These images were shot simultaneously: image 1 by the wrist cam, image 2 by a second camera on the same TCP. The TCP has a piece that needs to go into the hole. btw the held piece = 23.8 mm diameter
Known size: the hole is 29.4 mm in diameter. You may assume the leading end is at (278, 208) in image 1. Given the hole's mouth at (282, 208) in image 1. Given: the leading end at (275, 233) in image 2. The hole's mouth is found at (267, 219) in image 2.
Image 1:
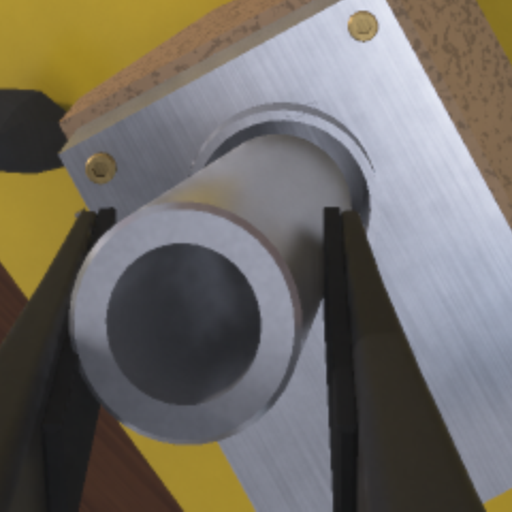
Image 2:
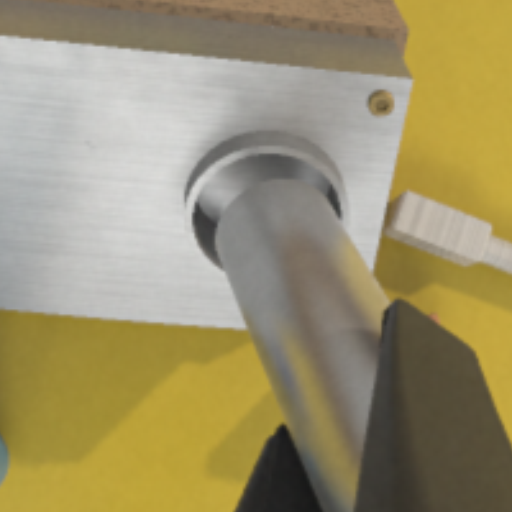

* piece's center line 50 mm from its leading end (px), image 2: (357, 395)
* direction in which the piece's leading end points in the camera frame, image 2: [-0.35, -0.40, 0.85]
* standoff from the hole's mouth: 5 mm
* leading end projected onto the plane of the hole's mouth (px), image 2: (274, 221)
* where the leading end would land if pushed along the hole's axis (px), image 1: (278, 200)
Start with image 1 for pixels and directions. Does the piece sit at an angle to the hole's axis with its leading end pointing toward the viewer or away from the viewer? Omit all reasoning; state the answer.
away
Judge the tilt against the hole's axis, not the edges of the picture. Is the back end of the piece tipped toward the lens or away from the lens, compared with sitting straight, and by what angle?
Toward the lens, 7.6°
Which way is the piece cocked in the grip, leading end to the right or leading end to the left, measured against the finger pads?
right
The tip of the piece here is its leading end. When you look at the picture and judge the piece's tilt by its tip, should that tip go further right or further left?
The tip should go further left.
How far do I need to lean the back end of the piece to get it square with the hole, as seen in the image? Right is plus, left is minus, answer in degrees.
6.5°
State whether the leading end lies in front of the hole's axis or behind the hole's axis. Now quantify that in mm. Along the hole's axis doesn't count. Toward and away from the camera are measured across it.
in front, 1 mm
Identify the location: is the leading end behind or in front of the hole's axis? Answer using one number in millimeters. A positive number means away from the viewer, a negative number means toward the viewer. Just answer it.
-1
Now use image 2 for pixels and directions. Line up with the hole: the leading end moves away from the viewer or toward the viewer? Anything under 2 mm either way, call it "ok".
ok
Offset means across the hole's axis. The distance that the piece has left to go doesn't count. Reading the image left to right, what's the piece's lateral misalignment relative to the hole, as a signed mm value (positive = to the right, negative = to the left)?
+1 mm
